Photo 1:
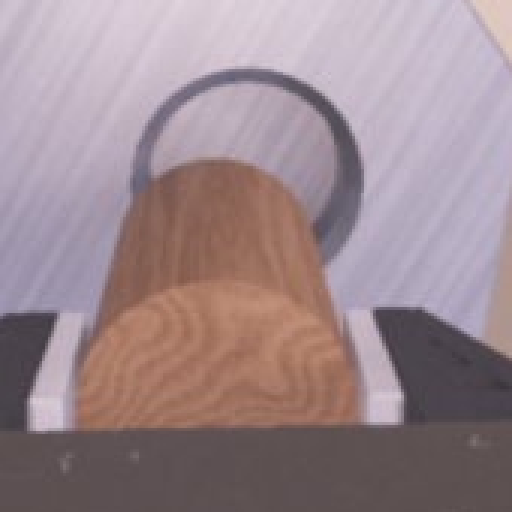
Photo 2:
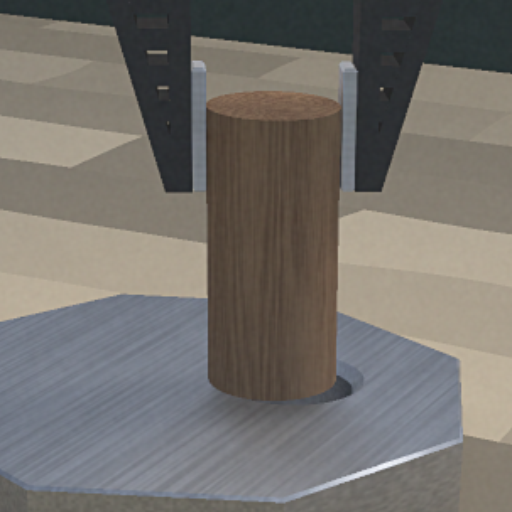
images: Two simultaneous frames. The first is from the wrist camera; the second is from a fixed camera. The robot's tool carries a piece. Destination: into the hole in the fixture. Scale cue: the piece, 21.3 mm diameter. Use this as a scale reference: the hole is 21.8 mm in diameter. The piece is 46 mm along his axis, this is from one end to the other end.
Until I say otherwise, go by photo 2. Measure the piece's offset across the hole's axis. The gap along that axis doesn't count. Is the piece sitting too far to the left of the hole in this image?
Yes
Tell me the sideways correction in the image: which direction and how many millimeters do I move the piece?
Right, 3.0 mm
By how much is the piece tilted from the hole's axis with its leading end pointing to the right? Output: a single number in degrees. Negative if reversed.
1
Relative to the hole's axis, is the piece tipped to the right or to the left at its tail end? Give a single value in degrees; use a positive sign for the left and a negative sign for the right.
1
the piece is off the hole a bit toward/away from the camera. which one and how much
toward, 7.4 mm
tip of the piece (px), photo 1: (216, 254)
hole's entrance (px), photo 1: (248, 184)
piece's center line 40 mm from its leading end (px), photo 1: (217, 388)
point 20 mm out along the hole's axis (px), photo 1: (256, 231)
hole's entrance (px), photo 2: (289, 377)
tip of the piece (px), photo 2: (272, 377)
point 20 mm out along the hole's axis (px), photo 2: (292, 266)
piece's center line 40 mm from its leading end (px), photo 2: (273, 142)
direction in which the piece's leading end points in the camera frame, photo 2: [-0.03, 0.92, 0.39]
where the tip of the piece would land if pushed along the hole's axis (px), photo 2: (271, 392)
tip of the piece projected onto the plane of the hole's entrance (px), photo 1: (215, 247)
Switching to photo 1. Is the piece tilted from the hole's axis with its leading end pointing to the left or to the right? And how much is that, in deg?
right, 1°
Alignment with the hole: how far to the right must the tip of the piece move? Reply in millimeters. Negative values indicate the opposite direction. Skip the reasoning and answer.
3.6
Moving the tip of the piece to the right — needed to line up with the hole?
yes
